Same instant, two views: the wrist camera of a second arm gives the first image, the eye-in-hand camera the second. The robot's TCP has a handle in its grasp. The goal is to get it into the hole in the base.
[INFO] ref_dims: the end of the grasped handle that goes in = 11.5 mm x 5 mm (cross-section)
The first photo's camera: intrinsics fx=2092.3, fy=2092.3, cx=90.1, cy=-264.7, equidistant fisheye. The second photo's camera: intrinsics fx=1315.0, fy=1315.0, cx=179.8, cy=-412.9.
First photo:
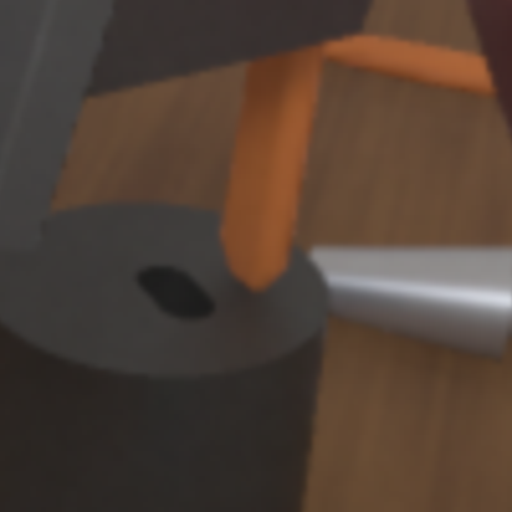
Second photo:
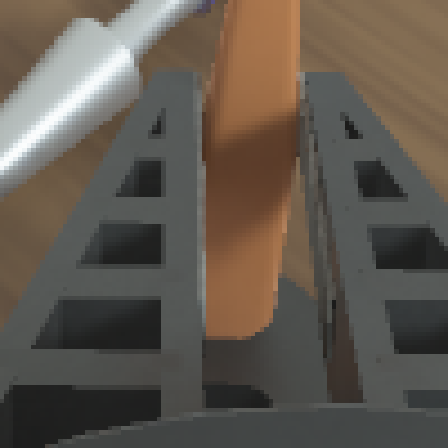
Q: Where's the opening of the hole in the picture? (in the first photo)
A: [175, 292]
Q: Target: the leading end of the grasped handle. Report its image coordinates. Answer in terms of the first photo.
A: [249, 275]
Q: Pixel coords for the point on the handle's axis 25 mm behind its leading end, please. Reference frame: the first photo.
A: [279, 97]
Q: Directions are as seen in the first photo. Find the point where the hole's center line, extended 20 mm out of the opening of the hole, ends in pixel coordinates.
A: [188, 147]
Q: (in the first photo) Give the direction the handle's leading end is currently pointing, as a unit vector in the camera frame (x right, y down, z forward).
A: [-0.11, 0.96, 0.27]
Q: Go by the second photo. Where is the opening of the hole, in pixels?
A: [219, 414]
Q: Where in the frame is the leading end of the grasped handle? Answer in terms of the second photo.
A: [225, 327]
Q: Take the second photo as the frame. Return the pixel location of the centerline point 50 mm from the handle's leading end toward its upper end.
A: [256, 63]
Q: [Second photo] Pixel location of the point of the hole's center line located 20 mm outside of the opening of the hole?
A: [224, 328]
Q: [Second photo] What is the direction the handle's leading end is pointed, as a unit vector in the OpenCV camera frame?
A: [-0.05, 0.85, 0.52]
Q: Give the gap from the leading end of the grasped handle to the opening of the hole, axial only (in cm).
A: 0.06 cm
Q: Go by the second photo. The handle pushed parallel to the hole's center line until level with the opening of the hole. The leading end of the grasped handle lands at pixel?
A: [225, 329]
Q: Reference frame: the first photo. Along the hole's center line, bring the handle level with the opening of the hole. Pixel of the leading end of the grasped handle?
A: [248, 280]
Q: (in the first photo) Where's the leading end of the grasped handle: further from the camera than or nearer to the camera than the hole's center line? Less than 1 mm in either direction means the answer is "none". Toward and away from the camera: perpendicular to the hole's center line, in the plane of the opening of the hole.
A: further
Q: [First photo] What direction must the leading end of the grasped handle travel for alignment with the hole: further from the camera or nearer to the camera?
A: nearer
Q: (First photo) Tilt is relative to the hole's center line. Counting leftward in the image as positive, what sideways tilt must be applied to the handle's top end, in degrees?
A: 3°
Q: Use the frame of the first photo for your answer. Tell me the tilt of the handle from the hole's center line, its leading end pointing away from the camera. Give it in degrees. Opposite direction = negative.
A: 0
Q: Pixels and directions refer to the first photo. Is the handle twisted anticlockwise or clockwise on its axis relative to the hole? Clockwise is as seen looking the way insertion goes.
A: anticlockwise
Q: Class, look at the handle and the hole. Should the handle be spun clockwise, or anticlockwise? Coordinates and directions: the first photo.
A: clockwise
